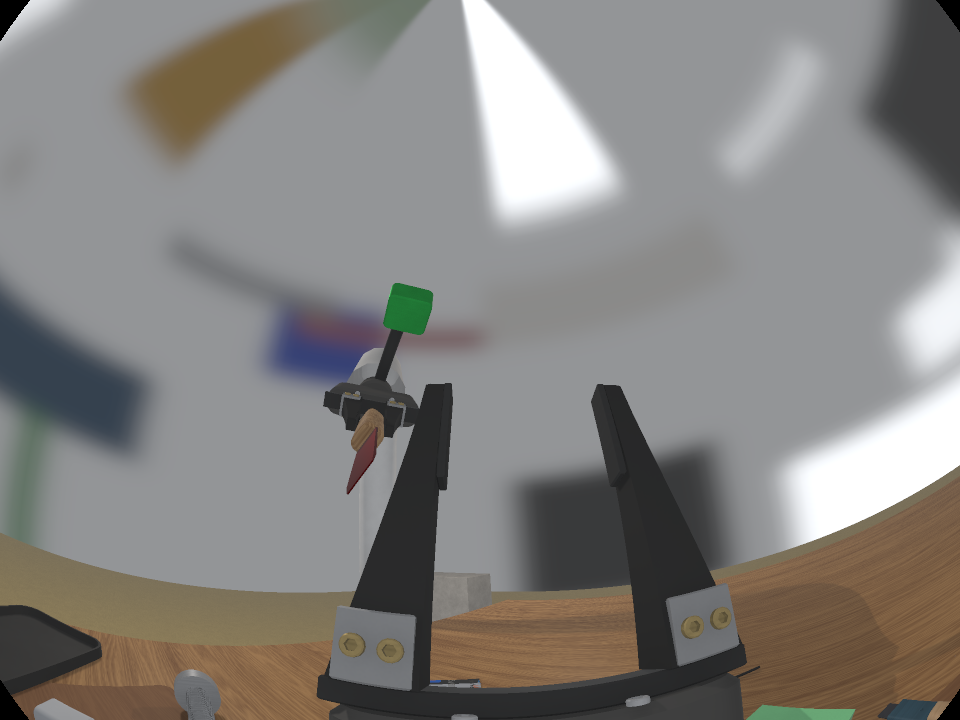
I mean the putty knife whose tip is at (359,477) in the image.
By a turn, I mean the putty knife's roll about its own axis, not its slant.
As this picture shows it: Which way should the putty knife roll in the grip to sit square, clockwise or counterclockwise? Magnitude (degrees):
counterclockwise, 27°
